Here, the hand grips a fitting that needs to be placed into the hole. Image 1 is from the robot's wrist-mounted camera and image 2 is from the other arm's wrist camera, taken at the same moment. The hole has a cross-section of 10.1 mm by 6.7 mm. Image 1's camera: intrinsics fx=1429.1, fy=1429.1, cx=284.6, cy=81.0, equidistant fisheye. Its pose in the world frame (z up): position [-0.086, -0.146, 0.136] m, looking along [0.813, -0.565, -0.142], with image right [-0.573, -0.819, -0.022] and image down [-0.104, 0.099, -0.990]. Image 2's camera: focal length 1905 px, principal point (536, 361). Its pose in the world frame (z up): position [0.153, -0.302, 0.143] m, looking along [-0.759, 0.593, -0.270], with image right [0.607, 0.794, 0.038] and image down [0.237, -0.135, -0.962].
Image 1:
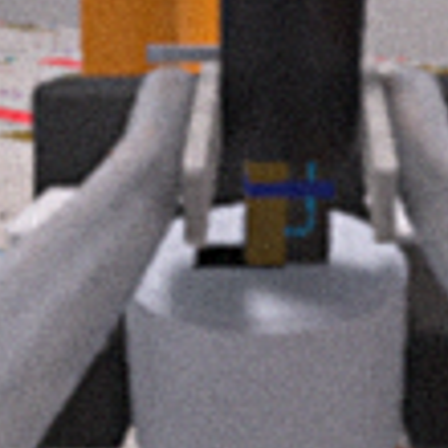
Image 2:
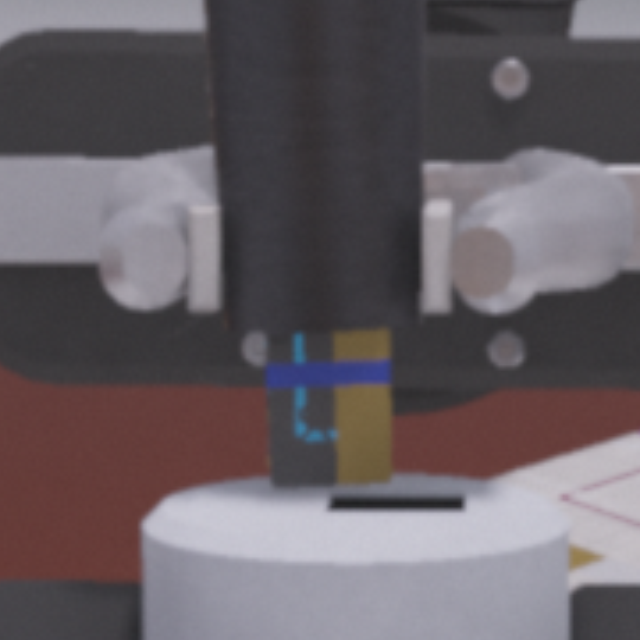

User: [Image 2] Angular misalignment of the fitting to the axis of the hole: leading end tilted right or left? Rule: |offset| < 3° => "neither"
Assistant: neither
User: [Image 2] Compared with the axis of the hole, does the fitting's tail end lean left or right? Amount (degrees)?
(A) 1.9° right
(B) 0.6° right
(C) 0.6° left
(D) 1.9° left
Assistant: D
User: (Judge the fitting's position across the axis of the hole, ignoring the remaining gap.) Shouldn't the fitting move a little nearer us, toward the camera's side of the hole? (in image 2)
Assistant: Yes
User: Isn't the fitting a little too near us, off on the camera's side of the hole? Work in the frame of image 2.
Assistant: No
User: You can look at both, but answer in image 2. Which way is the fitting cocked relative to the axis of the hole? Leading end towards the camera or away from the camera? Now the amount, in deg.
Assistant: 4.0° away
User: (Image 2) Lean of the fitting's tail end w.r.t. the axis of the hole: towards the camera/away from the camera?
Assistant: towards
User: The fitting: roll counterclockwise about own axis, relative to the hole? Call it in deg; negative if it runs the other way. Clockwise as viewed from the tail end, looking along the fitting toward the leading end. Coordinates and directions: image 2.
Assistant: 6.8
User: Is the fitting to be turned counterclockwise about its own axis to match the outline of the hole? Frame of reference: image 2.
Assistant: no
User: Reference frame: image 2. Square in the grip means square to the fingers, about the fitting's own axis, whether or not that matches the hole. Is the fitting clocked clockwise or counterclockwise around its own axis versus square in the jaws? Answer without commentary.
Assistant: counterclockwise
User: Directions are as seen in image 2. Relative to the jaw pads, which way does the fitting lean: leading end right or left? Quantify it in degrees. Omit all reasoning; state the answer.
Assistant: 1.7° right
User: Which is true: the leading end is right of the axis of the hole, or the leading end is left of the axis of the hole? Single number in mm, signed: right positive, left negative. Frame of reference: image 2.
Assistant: -5.0
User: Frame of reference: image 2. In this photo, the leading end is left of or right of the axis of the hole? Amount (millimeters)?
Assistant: 5.0 mm left
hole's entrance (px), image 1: (239, 255)
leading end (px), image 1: (286, 255)
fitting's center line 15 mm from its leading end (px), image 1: (289, 122)
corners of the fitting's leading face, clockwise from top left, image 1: (244, 247), (321, 246), (328, 263), (249, 265)
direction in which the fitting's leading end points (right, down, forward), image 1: [-0.02, 0.97, 0.25]
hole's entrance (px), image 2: (397, 503)
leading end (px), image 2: (330, 478)
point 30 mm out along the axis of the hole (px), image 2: (400, 92)
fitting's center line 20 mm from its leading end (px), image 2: (321, 212)
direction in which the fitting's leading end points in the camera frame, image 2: [0.01, 0.99, 0.17]
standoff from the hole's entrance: 1.4 mm
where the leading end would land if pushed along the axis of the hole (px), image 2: (330, 496)
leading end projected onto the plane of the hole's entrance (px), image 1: (286, 267)
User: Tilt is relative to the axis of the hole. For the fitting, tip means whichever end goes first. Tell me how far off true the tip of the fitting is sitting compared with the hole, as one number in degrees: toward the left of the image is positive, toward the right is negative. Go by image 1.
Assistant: 1.8°
